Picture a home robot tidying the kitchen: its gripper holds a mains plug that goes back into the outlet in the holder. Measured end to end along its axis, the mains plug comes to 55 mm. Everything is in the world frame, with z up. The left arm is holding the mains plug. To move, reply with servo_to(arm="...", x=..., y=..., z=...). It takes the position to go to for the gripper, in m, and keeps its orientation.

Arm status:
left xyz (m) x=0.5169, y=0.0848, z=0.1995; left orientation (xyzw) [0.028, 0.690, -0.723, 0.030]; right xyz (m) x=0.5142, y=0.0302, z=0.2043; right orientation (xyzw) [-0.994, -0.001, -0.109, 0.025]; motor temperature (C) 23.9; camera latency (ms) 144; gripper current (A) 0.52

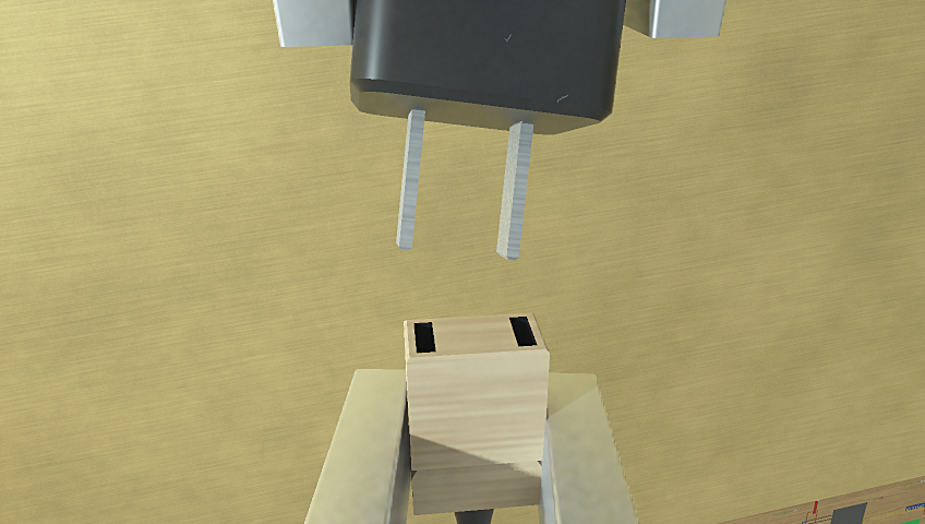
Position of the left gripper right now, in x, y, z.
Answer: x=0.5169, y=0.0848, z=0.1995
